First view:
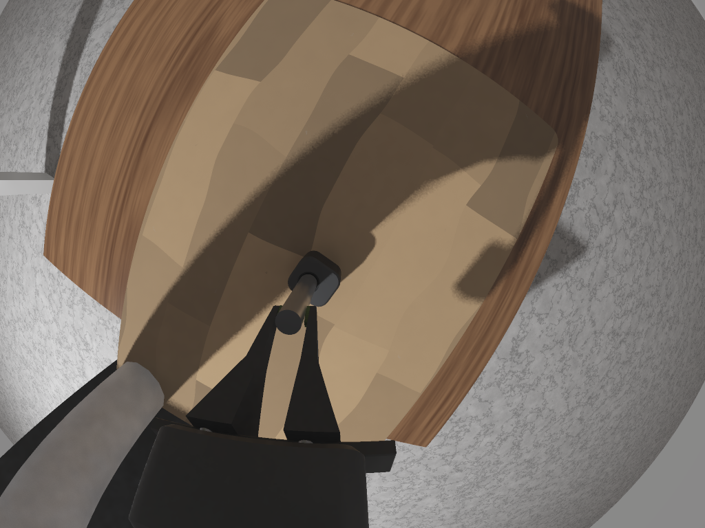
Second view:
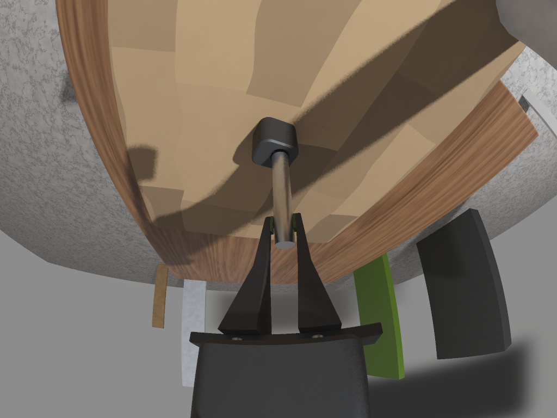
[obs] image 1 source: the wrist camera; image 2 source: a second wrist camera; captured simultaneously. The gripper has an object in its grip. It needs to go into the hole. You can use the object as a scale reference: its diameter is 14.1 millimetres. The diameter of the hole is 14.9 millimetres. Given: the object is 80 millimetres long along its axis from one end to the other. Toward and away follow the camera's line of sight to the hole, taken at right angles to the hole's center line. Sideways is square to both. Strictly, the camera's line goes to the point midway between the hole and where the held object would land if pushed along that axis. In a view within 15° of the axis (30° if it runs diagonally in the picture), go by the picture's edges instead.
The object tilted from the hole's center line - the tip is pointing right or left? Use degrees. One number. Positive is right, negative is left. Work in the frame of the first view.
0
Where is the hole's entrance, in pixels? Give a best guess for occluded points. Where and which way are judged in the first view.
(308, 282)
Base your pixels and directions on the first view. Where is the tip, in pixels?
(308, 282)
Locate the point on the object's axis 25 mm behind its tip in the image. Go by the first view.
(303, 292)
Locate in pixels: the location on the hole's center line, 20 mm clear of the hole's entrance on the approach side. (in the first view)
(304, 289)
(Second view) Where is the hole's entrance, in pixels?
(279, 156)
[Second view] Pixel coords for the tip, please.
(279, 157)
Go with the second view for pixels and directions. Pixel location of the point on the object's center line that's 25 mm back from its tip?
(281, 180)
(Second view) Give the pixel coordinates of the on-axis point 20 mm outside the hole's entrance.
(280, 173)
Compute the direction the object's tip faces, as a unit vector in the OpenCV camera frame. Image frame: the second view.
[-0.05, -0.86, 0.51]
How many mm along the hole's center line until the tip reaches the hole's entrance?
1.4 mm
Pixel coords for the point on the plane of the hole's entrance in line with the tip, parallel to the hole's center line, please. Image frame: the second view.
(279, 156)
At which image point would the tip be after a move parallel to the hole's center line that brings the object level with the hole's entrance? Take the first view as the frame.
(308, 282)
